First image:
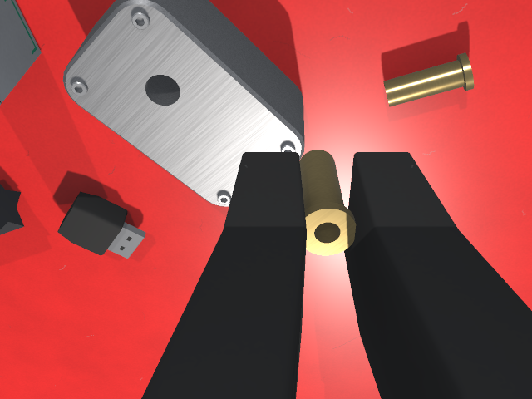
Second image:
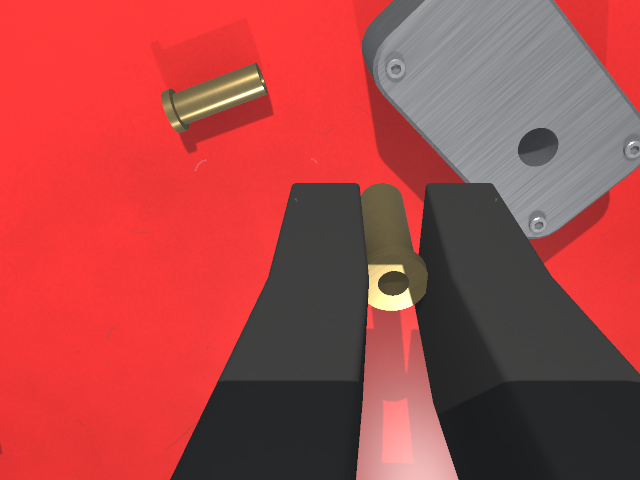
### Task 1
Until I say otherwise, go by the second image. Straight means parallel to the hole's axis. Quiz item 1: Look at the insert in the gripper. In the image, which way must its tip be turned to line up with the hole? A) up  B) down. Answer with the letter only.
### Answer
B
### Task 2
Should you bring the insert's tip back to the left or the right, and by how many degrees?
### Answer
The left, 2°
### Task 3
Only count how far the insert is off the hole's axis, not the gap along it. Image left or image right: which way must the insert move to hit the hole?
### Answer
Image right
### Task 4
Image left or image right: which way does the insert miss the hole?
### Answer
Image left
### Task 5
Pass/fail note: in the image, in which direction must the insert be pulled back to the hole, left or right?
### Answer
Right
